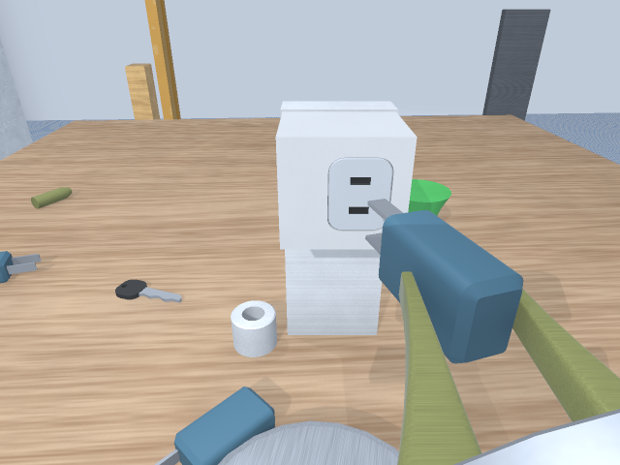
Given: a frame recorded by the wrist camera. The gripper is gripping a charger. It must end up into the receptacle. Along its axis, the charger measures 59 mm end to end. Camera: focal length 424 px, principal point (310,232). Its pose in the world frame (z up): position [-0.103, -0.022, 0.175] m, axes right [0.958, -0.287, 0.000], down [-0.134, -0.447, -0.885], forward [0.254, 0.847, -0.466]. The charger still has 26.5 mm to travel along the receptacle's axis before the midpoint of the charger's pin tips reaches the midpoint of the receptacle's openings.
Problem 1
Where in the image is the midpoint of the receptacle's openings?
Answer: (359,196)
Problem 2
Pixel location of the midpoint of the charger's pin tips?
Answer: (374,218)
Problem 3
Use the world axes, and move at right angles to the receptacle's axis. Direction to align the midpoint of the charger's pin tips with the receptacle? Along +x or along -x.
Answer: -x
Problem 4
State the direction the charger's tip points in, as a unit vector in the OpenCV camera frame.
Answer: [-0.31, -0.43, 0.84]
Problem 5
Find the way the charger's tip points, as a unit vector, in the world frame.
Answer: [-0.03, 1.00, -0.01]
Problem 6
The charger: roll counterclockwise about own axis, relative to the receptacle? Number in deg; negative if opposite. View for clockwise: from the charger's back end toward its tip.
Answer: 0
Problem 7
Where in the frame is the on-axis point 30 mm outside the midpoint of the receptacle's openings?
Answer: (368,231)
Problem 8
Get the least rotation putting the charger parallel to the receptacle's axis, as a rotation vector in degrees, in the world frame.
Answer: [1, 0, -18]
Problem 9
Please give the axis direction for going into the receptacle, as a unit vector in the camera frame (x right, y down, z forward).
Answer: [0.00, -0.47, 0.88]
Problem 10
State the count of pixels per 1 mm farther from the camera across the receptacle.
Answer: 2.3
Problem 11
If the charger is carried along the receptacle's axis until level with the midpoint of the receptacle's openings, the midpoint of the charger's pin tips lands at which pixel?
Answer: (365,189)
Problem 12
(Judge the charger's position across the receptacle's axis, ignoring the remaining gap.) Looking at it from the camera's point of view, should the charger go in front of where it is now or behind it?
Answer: behind
